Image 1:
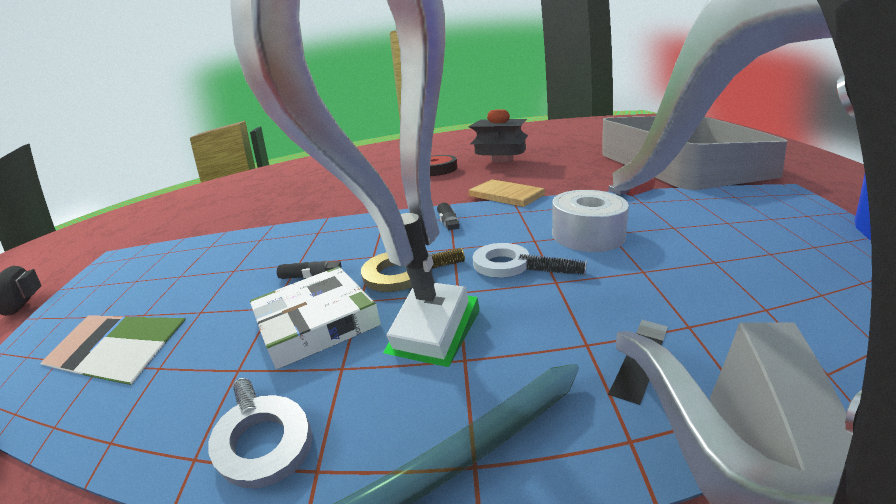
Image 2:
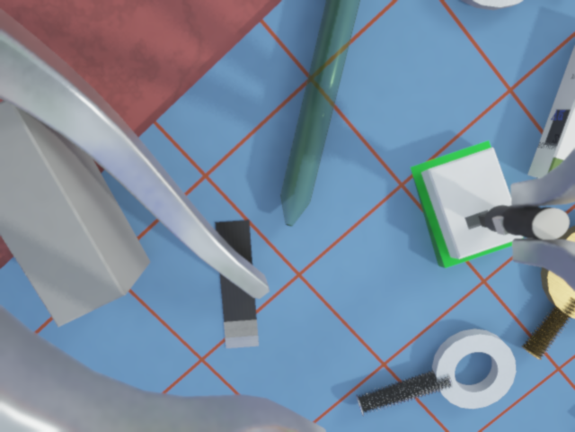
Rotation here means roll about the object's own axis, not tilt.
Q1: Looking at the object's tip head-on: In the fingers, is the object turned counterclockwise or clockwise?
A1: clockwise
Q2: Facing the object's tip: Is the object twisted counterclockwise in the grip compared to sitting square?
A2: no
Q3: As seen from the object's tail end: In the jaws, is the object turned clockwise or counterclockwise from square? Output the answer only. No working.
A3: counterclockwise
